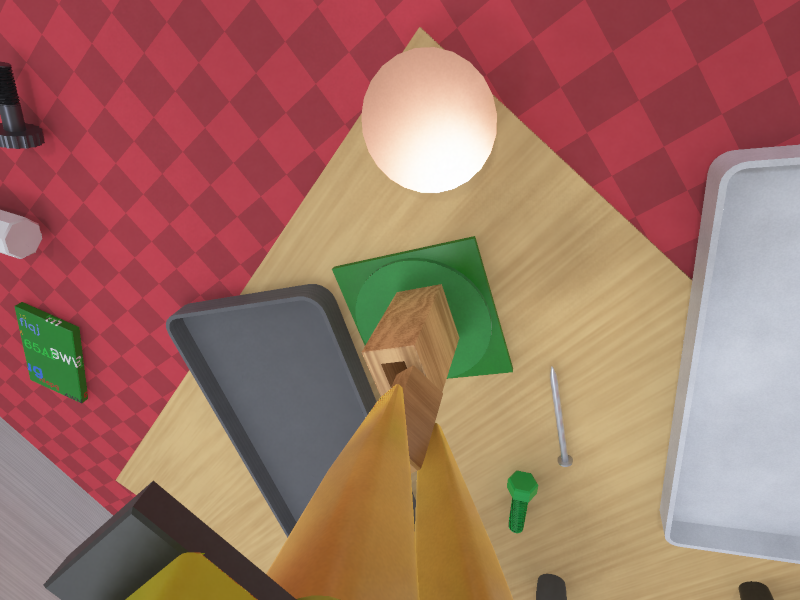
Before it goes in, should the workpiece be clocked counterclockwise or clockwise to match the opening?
clockwise
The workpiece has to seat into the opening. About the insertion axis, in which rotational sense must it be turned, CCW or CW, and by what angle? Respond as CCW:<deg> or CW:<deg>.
CW:24
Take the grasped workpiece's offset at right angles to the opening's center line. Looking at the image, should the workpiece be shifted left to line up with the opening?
Yes
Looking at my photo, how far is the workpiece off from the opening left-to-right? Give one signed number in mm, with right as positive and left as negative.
+8.4 mm
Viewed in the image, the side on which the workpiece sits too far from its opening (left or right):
Right
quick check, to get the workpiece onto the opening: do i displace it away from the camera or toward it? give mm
away from the camera, 7.1 mm
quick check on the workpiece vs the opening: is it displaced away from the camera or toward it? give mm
toward the camera, 7.1 mm
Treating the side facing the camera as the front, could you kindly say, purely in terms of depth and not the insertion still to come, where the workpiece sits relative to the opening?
In front of it
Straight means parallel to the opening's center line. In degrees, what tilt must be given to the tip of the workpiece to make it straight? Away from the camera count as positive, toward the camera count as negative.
+4°
